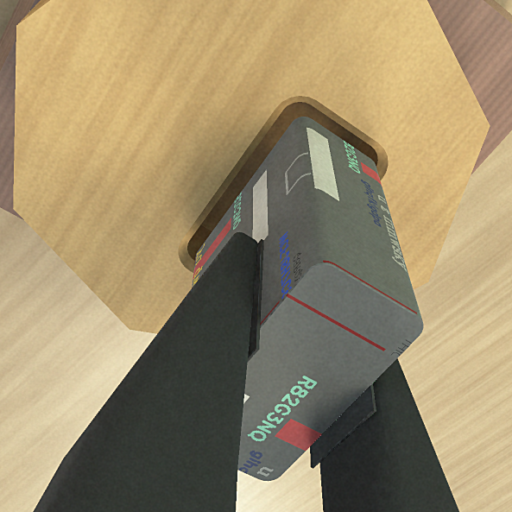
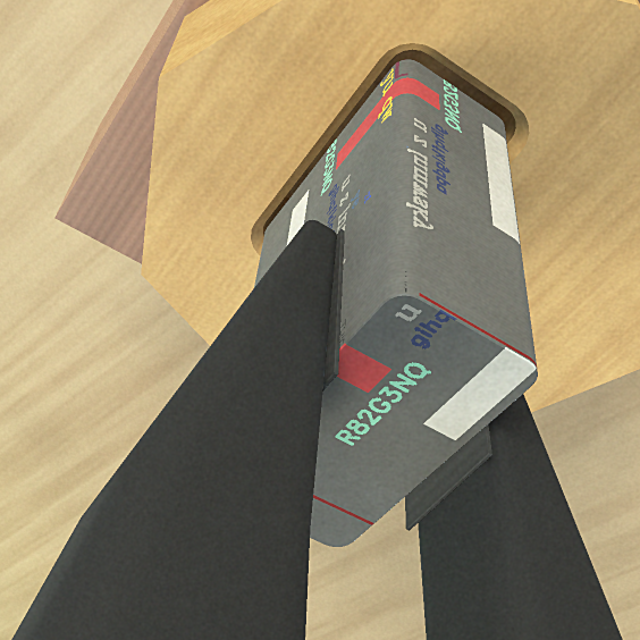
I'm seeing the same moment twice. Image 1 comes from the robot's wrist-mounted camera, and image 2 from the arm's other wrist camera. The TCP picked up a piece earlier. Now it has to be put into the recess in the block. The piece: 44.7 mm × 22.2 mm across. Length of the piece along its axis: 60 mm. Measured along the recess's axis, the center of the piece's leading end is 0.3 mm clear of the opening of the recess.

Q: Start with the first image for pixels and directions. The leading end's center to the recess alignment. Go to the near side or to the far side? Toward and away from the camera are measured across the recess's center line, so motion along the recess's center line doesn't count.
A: near side

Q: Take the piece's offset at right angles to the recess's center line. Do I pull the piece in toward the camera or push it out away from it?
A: Pull it in toward the camera, 1.0 mm.

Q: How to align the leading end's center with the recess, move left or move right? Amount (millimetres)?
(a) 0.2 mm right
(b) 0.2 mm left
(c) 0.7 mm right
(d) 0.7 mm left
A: d

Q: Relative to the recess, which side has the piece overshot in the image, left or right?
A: Right

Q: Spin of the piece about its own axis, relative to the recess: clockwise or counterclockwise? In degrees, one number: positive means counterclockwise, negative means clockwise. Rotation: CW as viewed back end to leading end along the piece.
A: 0

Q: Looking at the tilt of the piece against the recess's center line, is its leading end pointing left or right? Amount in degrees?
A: 0°

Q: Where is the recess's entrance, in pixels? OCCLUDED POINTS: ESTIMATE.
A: x=279, y=210

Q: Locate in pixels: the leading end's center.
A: x=282, y=214

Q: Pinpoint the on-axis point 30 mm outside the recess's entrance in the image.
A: x=282, y=282

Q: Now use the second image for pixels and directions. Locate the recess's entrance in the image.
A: x=383, y=188

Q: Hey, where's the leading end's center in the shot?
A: x=379, y=184

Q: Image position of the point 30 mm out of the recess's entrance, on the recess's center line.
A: x=379, y=295

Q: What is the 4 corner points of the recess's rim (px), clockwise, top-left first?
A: x=406, y=44, x=527, y=128, x=365, y=306, x=252, y=243

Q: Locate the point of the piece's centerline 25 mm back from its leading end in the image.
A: x=375, y=272

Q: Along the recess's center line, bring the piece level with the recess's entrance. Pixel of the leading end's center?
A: x=379, y=183

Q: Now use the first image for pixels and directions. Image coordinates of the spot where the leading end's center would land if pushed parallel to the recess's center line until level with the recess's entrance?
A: x=282, y=214
